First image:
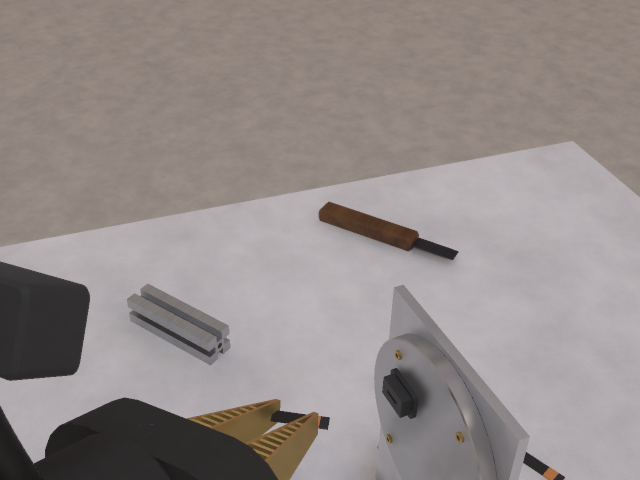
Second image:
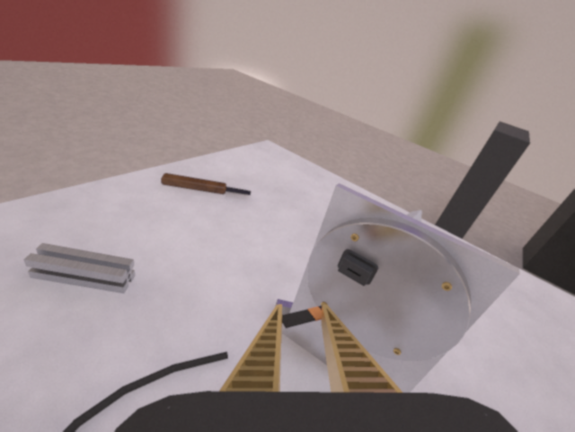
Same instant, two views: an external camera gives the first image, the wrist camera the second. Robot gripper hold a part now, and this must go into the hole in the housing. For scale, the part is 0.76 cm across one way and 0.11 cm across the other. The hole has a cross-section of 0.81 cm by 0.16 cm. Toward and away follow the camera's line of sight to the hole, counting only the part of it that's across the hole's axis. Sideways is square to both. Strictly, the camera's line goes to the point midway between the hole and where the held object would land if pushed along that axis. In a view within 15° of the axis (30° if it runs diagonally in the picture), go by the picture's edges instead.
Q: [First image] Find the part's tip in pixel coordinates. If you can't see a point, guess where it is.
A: [328, 423]
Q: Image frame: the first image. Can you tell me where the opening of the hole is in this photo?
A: [391, 397]
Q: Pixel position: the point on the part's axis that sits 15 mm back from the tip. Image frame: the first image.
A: [295, 418]
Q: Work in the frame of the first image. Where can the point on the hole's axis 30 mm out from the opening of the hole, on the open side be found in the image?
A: [331, 418]
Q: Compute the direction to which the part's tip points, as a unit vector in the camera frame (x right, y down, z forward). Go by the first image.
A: [0.99, 0.12, -0.09]
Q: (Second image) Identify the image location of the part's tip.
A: [328, 310]
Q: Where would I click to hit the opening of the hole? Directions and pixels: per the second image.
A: [353, 272]
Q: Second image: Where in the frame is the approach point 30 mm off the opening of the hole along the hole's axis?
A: [332, 305]
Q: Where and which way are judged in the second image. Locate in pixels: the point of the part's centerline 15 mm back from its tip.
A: [302, 317]
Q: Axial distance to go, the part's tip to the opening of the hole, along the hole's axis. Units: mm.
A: 31.1 mm
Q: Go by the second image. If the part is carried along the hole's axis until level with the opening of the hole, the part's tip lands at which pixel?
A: [351, 276]
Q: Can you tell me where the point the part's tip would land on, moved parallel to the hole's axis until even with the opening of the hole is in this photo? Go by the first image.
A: [390, 401]
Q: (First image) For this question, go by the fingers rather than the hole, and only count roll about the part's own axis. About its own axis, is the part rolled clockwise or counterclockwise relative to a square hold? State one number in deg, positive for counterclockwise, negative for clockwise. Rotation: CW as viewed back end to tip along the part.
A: -17
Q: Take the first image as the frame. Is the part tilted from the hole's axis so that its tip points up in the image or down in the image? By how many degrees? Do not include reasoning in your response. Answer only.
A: 27° down
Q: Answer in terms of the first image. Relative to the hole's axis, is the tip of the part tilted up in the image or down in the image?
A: down
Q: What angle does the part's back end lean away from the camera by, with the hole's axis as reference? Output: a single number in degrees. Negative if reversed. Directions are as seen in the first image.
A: +20
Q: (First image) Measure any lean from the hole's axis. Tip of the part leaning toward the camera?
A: Yes
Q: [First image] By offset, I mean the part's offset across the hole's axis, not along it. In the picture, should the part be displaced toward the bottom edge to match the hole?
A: No
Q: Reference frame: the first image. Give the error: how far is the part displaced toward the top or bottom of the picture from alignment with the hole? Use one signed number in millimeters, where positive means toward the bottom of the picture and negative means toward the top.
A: +1.7 mm
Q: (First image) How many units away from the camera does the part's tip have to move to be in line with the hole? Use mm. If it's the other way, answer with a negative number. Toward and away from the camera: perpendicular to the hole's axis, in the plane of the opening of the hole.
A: -2.7
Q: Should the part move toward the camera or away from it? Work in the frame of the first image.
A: toward
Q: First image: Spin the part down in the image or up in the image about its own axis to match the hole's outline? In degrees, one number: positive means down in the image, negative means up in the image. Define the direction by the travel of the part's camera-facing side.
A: +12
